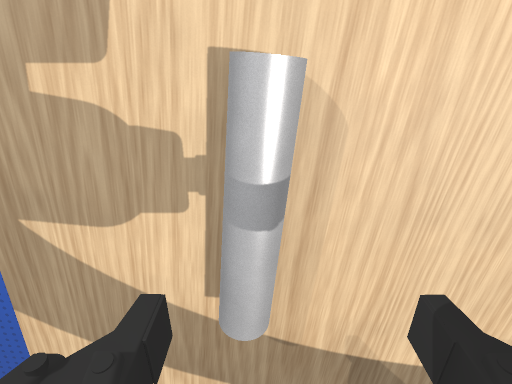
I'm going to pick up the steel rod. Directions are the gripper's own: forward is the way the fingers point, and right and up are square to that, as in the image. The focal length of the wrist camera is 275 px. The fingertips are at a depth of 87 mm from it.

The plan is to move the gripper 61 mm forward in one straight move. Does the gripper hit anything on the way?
No.

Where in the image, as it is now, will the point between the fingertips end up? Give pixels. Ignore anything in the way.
[278, 219]
